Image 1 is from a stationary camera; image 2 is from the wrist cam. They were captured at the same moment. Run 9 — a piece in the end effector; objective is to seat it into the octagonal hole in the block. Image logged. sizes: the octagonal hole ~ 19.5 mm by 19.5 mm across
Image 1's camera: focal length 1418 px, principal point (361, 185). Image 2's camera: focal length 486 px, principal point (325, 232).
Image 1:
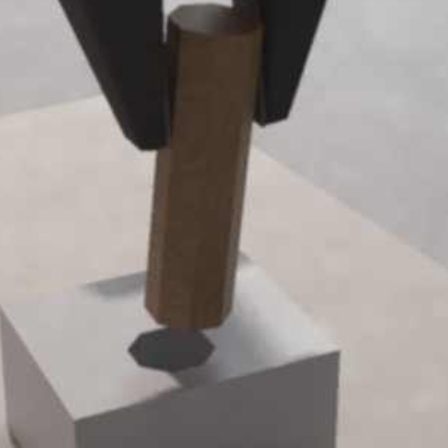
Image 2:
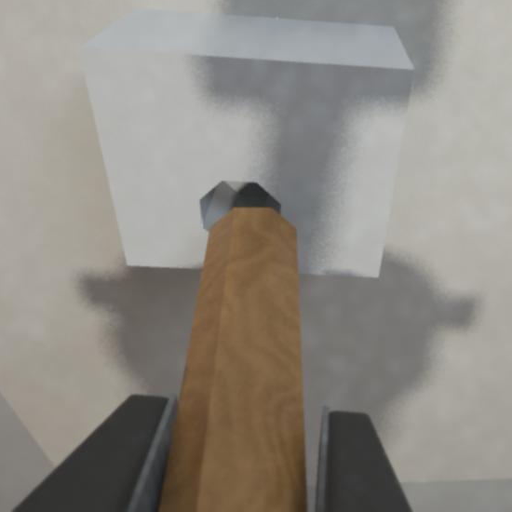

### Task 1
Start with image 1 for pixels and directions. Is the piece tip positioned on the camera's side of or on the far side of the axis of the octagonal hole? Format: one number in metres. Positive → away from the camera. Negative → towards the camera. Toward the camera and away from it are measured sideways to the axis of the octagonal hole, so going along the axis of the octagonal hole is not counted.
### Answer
0.002

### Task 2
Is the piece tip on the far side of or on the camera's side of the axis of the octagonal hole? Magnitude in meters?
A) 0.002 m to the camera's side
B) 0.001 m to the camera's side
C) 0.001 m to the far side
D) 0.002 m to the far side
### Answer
D

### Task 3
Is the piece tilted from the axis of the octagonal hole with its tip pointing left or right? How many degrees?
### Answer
Left, 5°

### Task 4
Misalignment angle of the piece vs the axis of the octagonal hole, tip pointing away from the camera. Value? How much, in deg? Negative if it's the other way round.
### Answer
1
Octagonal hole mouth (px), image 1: (171, 348)
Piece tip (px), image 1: (188, 308)
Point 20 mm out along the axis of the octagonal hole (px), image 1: (170, 275)
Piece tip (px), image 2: (254, 241)
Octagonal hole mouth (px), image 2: (240, 215)
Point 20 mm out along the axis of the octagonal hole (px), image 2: (228, 268)
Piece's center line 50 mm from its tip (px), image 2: (239, 457)
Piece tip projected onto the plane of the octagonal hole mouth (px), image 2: (258, 217)
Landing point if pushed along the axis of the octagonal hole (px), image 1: (188, 344)

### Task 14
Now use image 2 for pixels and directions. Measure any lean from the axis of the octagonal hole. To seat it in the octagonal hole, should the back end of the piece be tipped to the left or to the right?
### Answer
left

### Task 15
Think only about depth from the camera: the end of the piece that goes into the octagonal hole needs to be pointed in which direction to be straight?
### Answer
Away from the camera

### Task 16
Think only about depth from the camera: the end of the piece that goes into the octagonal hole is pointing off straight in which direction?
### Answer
Toward the camera
